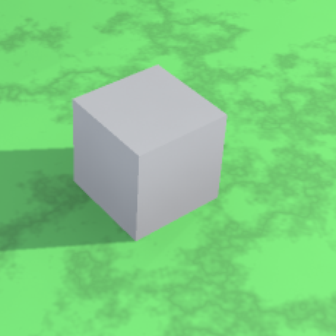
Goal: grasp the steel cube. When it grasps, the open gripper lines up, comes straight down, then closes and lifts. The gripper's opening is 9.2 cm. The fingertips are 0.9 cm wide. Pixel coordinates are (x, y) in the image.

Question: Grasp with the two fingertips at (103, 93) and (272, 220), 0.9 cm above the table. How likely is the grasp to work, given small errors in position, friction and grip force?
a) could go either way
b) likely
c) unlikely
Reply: b
